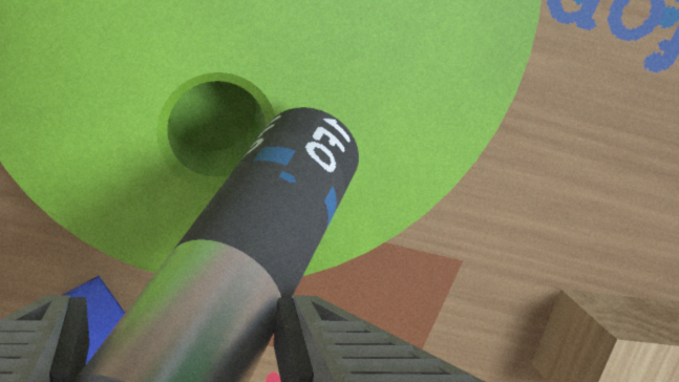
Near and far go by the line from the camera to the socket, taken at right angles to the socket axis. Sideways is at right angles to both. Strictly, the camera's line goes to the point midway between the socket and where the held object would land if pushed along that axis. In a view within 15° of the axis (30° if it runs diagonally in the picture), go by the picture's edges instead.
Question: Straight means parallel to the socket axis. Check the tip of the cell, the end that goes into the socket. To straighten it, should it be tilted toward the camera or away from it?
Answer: Away from it

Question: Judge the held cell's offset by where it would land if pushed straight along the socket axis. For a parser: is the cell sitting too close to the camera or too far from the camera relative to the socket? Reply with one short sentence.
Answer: It is too far from the camera.

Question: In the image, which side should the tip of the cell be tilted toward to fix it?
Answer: Left

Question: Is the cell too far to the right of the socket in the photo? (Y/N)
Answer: Y

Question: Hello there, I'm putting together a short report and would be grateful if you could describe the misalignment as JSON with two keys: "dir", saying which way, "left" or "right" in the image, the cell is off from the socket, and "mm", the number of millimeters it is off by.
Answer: {"dir": "right", "mm": 15.0}
